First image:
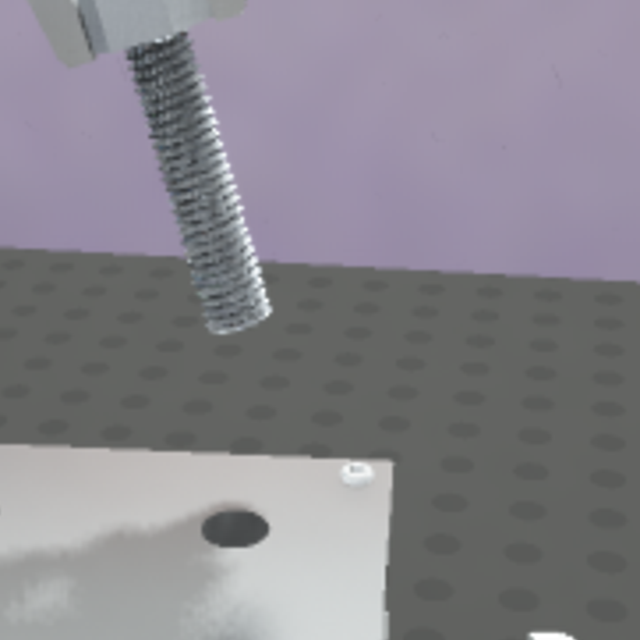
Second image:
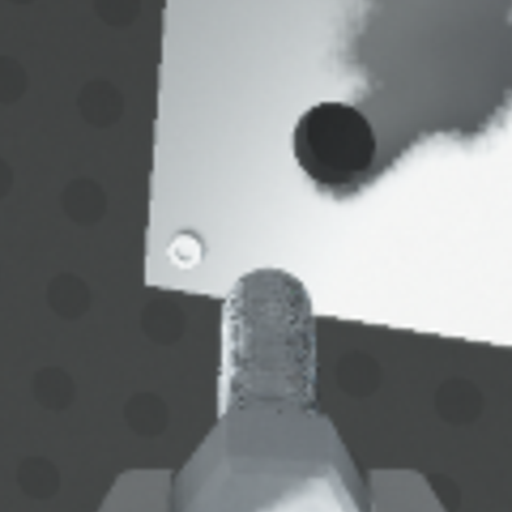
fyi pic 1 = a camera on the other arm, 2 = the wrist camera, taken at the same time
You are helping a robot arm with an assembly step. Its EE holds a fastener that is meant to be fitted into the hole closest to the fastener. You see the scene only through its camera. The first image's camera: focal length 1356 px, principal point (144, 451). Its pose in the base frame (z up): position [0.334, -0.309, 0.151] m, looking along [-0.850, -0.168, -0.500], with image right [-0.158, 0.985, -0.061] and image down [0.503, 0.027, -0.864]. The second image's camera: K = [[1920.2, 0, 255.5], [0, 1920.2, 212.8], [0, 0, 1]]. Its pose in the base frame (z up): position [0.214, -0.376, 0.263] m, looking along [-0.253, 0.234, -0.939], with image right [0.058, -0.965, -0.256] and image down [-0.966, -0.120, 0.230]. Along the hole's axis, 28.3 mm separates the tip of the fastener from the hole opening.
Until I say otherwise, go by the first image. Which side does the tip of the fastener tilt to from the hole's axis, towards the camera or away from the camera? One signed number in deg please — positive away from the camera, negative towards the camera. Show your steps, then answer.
If it were straight, the fastener would be seen about 65° from end-on
It's seen about 73° from end-on
Its back end leans 73 - 65 = 8° away from the camera, so its tip points towards the camera
Final answer: -8
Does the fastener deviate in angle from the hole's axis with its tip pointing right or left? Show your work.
Tip at (239, 320)
30 mm back along its center line: (180, 123)
If it were straight, that would be at (233, 120)
The difference has a component of 53.6 px left
At about 7.2 px/mm, that's 53.6 / 7.2 = 7.4 mm
Its back end leans asin(7.4 / 30) = 14° that way, so its tip points right
Final answer: Right
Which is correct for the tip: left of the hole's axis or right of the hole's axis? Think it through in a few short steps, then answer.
Tip at (239, 320), hole at (235, 528)
Gap along the axis ≈ 28.3 mm
Pushed straight in, it lands at (244, 484)
Its miss has a component of 10.5 px right
Scale that way ≈ 6.47 px/mm
Offset = 10.5 / 6.47 = 1.6 mm
Final answer: Right
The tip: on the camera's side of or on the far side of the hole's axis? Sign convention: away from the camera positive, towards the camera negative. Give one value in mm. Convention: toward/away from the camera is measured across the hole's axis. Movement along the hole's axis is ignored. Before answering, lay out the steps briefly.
The first image: tip at (239, 320), hole at (235, 528)
The second image: tip at (268, 306), hole at (333, 143)
Let g be the gap along the axis, d the offset away from the first image's camera, and s the offset to the right in the first image
s ≈ 1.6 mm
In the first image it looks 30.6 mm out along the axis: 0.83 g + 0.55 d = 30.6
In the second image it looks 8.6 mm across the axis (down is positive): 0.76 d - 0.65 s = 8.6
Solving: g = 28.5 mm, d = 12.7 mm
Final answer: 12.7
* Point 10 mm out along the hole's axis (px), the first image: (233, 471)
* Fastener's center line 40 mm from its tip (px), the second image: (270, 477)
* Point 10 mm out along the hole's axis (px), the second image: (314, 160)
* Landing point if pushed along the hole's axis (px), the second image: (325, 244)
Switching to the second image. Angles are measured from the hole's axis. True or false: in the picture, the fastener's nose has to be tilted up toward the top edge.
False
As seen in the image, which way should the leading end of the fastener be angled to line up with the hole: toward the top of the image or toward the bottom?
bottom
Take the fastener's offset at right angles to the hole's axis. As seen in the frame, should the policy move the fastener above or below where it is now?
Above
